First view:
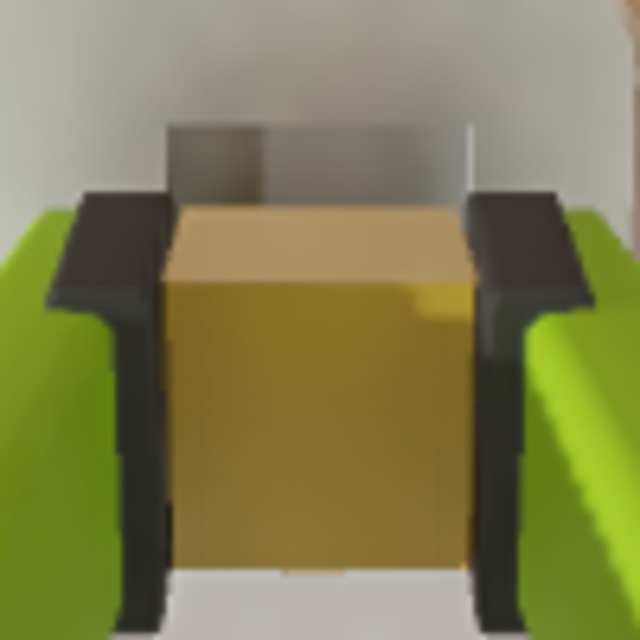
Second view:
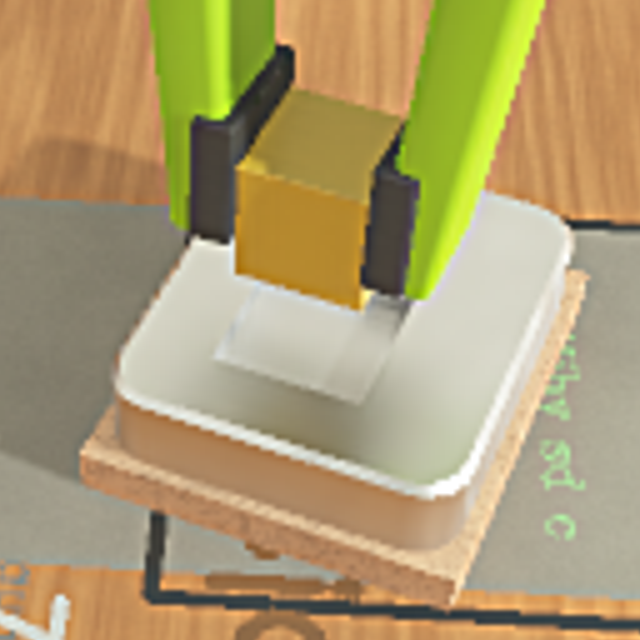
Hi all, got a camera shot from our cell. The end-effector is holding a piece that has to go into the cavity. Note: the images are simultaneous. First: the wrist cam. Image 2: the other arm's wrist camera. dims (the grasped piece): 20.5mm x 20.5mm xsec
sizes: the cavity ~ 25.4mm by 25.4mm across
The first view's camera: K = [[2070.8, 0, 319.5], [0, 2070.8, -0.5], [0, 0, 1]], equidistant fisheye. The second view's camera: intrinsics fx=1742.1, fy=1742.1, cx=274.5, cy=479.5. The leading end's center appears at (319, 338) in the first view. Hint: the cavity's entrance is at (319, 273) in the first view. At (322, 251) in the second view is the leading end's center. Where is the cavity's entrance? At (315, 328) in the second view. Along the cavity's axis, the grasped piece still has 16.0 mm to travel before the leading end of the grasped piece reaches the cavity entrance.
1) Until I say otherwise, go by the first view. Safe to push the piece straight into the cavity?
Yes. It's lined up and straight, so slide it straight in.

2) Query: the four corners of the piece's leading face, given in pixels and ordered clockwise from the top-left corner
(183, 207), (456, 207), (452, 464), (187, 464)

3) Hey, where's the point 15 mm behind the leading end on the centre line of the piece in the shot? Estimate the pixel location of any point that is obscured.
(320, 400)

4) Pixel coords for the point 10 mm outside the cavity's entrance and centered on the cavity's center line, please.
(319, 305)

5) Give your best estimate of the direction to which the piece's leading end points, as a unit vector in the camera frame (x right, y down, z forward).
[0.00, -0.12, 0.99]

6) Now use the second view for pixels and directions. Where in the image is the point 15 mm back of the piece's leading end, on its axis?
(326, 177)

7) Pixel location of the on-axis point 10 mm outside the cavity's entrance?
(318, 283)

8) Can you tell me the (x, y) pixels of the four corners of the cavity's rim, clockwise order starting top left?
(272, 256), (415, 299), (361, 405), (211, 357)

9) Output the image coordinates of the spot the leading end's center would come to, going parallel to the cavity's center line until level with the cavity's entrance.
(317, 324)

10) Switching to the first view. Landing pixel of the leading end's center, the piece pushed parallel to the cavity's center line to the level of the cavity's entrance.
(319, 284)

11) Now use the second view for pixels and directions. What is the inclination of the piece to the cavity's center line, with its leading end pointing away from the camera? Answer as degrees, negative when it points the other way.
0
